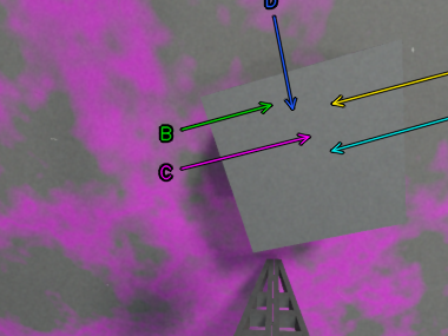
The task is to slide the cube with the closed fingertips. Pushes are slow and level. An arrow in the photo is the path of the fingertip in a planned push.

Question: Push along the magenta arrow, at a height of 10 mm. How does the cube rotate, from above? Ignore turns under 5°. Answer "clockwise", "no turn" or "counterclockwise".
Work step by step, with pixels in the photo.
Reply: The push goes from (181, 168) to (308, 136).
In the photo, it goes mostly right.
The center of mass is at (305, 145). Projected to the push's height, it's at (302, 137).
The push's line passes through the center of mass.
Pushing right, through the center of mass, slides it with almost no turn.
Answer: no turn
